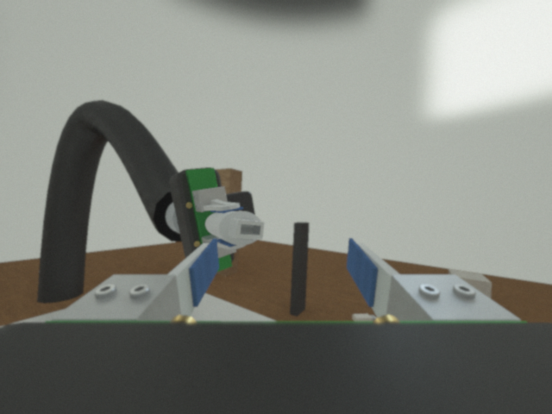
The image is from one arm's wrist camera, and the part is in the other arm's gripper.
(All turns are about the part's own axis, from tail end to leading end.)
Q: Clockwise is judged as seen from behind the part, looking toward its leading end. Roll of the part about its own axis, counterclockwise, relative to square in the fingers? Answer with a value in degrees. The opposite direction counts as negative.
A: 18
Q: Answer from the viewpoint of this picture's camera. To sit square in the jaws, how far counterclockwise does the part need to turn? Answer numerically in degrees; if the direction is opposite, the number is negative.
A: 18
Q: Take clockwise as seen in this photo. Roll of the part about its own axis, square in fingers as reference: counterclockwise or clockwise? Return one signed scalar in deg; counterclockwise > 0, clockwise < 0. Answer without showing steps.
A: -18
